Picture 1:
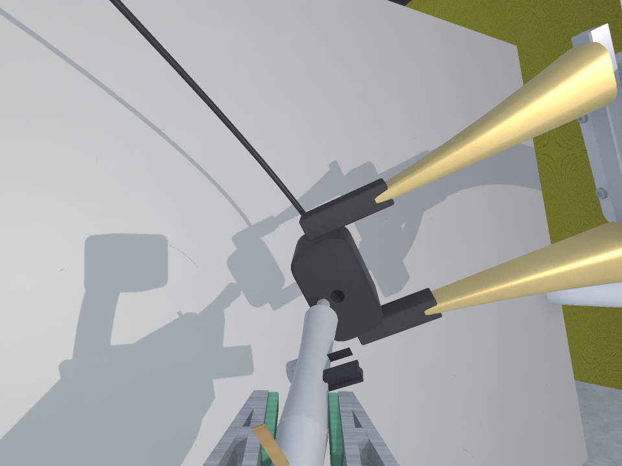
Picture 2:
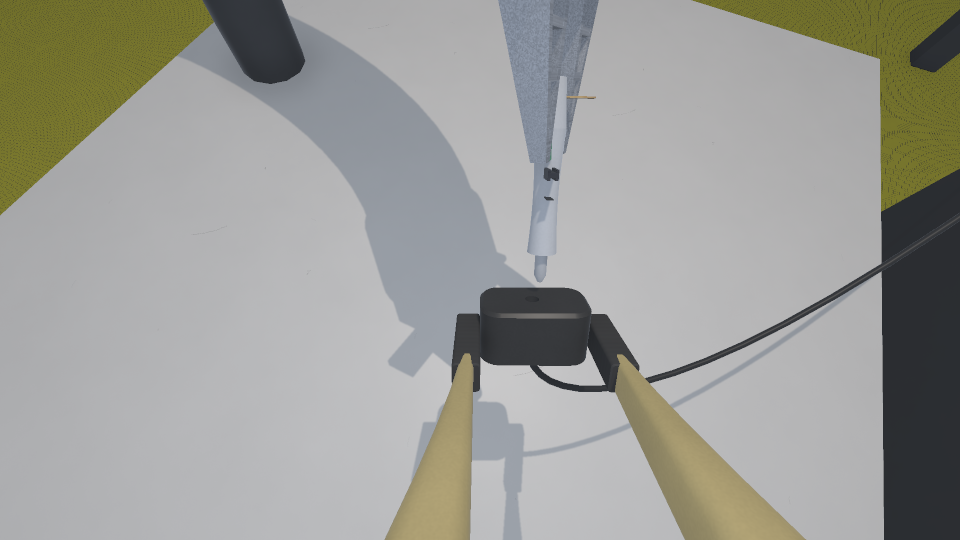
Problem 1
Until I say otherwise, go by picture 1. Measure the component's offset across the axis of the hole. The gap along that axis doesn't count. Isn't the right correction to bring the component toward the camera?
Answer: No
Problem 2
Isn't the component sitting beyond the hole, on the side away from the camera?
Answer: No
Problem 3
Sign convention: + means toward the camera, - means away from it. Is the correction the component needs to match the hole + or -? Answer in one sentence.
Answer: The correction is -.
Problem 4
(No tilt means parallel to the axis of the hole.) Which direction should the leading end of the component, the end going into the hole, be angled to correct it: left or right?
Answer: left
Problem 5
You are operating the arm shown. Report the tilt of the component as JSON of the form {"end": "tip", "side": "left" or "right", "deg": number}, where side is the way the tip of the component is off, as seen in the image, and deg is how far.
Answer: {"end": "tip", "side": "right", "deg": 4}
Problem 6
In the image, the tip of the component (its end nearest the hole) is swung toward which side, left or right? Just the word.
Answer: right
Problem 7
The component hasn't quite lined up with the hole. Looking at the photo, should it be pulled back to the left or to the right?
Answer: It should be pulled back to the right.
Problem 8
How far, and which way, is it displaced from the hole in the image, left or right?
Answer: 5.2 mm left
